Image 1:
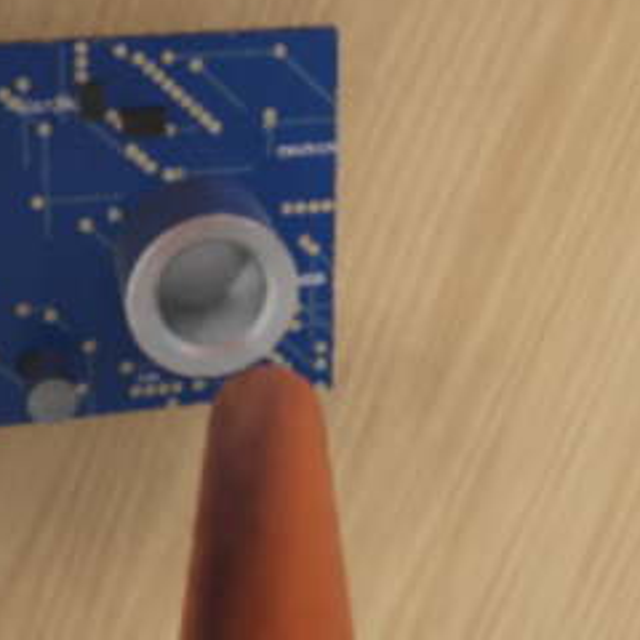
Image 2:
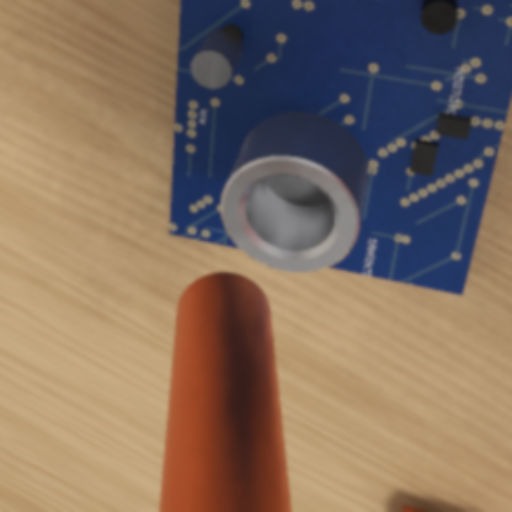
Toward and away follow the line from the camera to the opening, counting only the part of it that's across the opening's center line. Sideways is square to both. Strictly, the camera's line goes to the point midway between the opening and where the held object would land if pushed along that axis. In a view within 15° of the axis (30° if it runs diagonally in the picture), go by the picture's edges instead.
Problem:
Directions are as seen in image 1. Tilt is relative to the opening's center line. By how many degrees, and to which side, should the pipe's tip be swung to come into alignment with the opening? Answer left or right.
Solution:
7 degrees, left
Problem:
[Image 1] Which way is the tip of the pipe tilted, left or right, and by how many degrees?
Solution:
Right, 7 degrees
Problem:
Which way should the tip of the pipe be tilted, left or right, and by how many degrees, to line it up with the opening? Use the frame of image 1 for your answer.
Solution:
Left, 7 degrees
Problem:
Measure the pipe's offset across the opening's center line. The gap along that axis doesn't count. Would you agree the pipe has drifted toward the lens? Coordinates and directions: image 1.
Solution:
No
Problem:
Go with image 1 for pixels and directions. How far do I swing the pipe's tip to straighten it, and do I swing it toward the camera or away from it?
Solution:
17°, toward the camera
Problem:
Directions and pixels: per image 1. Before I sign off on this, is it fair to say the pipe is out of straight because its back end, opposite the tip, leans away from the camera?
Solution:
No
